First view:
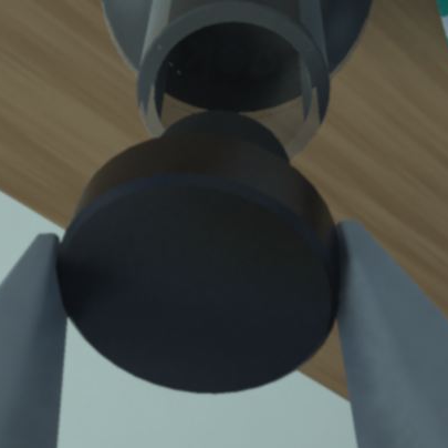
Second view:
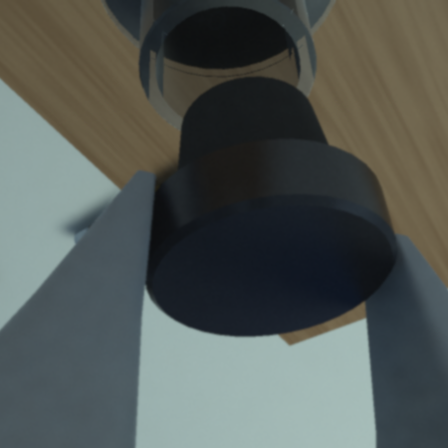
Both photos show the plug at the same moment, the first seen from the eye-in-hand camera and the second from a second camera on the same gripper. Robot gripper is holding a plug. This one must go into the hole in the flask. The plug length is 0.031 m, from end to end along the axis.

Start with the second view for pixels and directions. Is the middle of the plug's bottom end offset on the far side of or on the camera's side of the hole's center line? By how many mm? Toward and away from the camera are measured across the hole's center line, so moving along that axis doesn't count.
2.0 mm to the camera's side
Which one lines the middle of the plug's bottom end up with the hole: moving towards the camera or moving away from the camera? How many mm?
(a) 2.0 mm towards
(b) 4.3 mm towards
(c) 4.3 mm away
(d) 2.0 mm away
d
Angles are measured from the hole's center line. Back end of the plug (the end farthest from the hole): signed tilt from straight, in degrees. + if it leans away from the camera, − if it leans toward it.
6°
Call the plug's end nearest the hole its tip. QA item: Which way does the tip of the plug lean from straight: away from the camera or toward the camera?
The tip leans 6° toward the camera.
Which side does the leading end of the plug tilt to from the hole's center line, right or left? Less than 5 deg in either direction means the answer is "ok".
ok
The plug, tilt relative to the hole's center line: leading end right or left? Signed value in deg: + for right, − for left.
-3
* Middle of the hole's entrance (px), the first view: (232, 98)
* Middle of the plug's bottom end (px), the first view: (219, 176)
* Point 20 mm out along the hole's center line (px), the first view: (229, 166)
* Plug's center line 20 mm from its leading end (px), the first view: (203, 252)
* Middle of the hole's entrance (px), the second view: (228, 74)
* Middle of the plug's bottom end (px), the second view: (248, 129)
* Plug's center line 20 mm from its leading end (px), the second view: (263, 222)
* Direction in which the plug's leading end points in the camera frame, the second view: [-0.13, -0.86, 0.50]
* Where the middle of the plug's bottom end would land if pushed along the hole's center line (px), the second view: (241, 63)
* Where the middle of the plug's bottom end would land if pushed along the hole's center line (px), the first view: (222, 113)
